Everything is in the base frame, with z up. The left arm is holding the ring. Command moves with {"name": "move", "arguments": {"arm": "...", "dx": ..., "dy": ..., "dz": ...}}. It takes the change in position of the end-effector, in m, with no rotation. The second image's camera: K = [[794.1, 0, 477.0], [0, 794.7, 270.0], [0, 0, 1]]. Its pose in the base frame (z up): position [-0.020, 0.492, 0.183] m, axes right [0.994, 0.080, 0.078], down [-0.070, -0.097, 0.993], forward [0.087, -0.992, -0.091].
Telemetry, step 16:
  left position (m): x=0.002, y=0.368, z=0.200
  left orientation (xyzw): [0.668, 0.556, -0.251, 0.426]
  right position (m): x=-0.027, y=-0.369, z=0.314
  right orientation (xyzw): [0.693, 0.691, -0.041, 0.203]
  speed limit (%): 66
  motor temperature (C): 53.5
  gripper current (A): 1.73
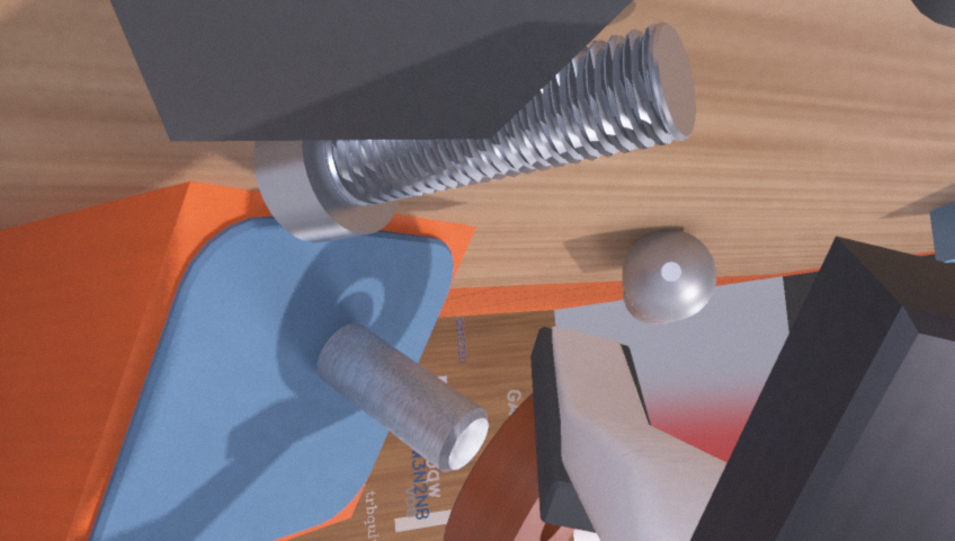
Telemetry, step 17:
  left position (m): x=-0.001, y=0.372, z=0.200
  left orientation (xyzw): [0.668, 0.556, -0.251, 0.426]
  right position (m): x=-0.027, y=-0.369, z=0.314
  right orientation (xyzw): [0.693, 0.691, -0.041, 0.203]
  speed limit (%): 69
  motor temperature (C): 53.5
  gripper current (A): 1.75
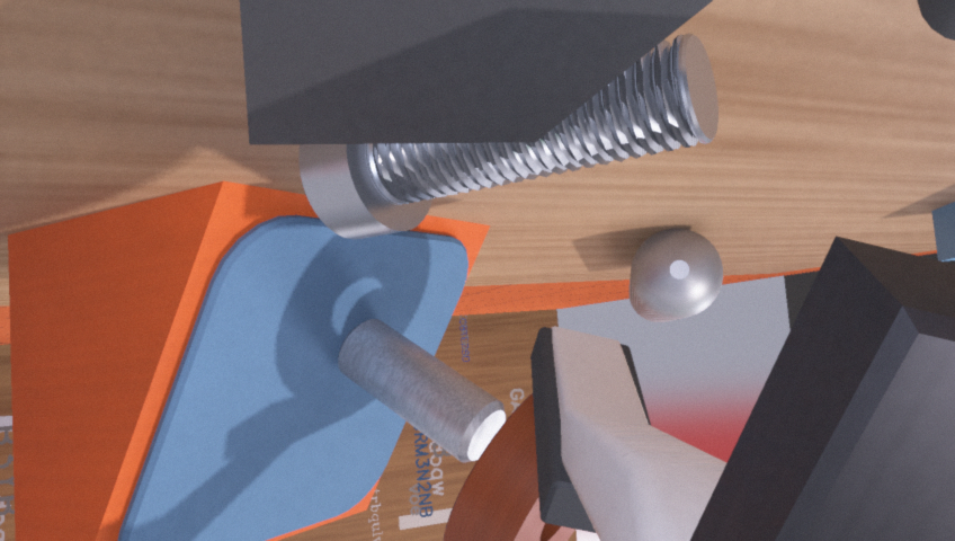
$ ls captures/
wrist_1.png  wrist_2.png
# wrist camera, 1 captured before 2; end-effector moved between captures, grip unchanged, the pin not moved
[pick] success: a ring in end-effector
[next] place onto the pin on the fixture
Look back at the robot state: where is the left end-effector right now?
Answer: x=-0.001, y=0.372, z=0.200

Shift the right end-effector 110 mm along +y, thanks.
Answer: {"name": "move", "arguments": {"arm": "right", "dx": 0.000, "dy": 0.110, "dz": 0.000}}

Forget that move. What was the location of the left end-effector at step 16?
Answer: x=0.002, y=0.368, z=0.200
